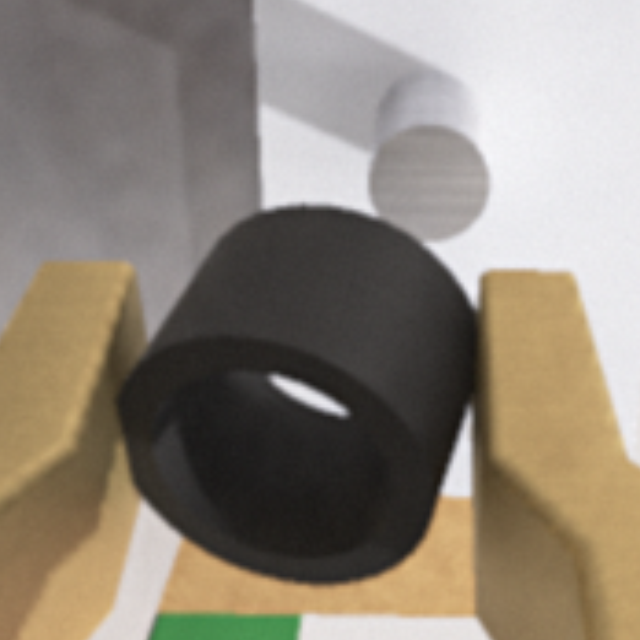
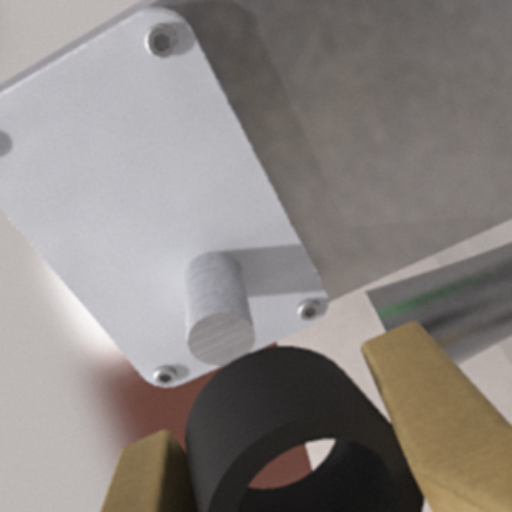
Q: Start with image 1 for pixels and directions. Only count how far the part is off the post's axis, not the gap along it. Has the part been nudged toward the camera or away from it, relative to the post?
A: Away from it
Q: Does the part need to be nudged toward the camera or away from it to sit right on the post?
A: Toward it
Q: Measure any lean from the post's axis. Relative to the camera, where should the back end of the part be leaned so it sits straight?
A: Toward the camera
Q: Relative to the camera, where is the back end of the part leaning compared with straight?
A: Away from the camera
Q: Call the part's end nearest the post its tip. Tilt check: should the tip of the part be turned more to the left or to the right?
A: left
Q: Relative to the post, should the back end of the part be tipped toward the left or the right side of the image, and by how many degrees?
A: Toward the right side, 12 degrees
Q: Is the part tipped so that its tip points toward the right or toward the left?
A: Its tip points toward the right.
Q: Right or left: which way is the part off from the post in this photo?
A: It's off to the left.
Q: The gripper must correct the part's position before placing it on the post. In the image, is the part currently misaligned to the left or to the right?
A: To the left
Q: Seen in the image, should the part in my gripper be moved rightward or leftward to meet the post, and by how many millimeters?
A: Rightward, 8 mm
